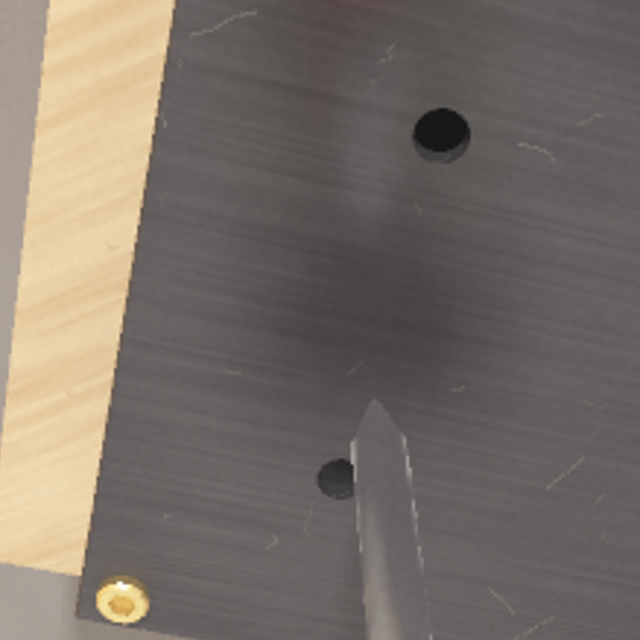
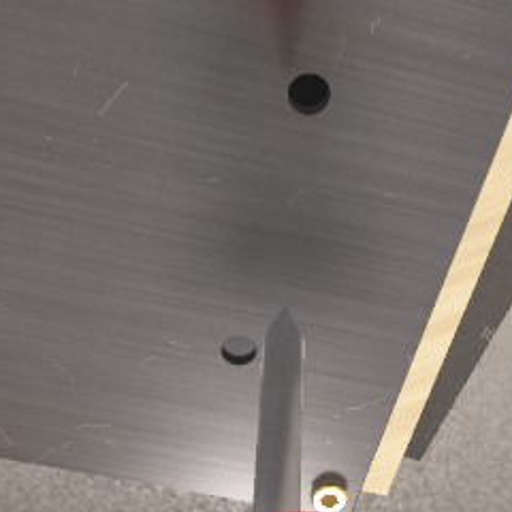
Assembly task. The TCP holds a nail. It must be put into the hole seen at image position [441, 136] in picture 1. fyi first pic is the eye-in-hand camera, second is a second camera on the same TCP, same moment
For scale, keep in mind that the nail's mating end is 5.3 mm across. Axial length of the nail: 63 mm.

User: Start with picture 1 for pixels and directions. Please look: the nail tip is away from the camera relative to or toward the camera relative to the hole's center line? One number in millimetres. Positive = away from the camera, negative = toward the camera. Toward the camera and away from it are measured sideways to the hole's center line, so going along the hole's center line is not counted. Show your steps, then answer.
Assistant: Picture 1: tip at (374, 401), hole at (441, 136)
Picture 2: tip at (284, 308), hole at (239, 350)
Let g be the gap along the axis, d the offset away from picture 1's camera, and s the offset to the right in picture 1
s ≈ -8.4 mm
In picture 1 it looks 23.7 mm out along the axis: 0.41 g + 0.91 d + 0.06 s = 23.7
In picture 2 it looks -5.9 mm out along the axis: 0.58 g - 0.81 d + 0.1 s = -5.9
Solving: g = 17.4 mm, d = 18.7 mm
=> 18.7
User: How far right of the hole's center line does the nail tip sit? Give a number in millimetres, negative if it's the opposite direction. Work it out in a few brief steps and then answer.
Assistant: Tip at (374, 401), hole at (441, 136)
Gap along the axis ≈ 17.6 mm
Pushed straight in, it lands at (371, 311)
Its miss has a component of 82.1 px left
Scale that way ≈ 9.72 px/mm
Offset = 82.1 / 9.72 = 8.4 mm
=> -8.4
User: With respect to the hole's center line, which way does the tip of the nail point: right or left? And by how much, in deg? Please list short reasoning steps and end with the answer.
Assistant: Tip at (374, 401)
30 mm back along its center line: (395, 597)
If it were straight, that would be at (380, 597)
The difference has a component of 14.4 px right
At about 11.77 px/mm, that's 14.4 / 11.77 = 1.2 mm
Its back end leans asin(1.2 / 30) = 2° that way, so its tip points left
=> left, 2°
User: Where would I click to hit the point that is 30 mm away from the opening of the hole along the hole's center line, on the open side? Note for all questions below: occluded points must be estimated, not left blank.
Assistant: (459, 288)
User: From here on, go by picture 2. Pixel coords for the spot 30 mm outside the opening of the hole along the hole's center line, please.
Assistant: (236, 476)
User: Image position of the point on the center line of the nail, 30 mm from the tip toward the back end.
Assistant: (278, 451)
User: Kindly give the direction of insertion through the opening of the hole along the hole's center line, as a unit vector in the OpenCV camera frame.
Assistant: [-0.03, -0.68, 0.73]
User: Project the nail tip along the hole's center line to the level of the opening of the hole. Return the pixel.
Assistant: (282, 241)
